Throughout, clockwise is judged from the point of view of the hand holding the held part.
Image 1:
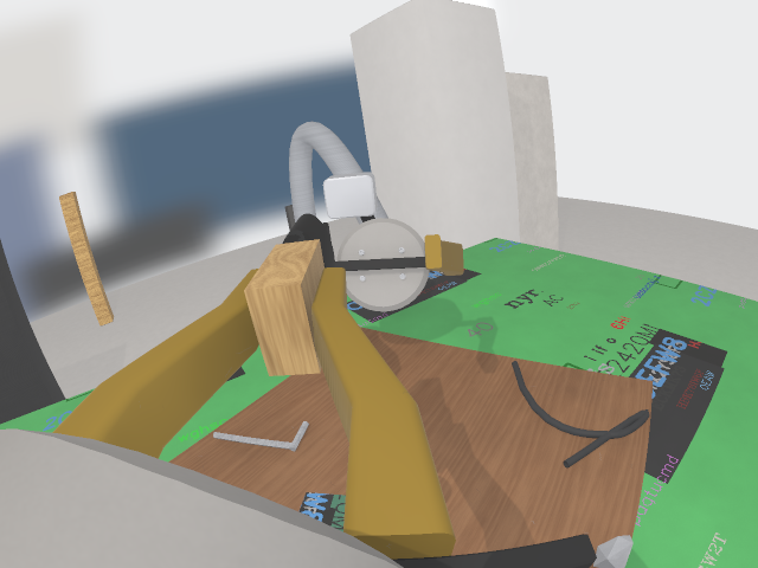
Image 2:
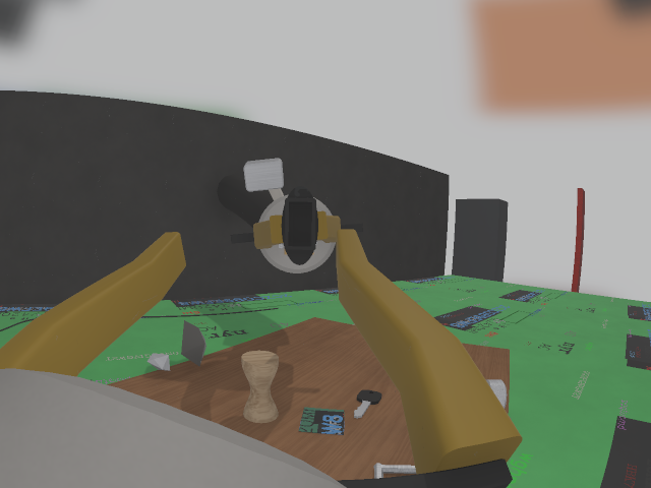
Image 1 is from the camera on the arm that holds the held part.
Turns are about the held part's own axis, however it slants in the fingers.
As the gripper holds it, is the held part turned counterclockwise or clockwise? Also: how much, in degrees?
Counterclockwise, 6°

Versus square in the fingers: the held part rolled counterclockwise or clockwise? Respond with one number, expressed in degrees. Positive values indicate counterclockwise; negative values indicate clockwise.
6
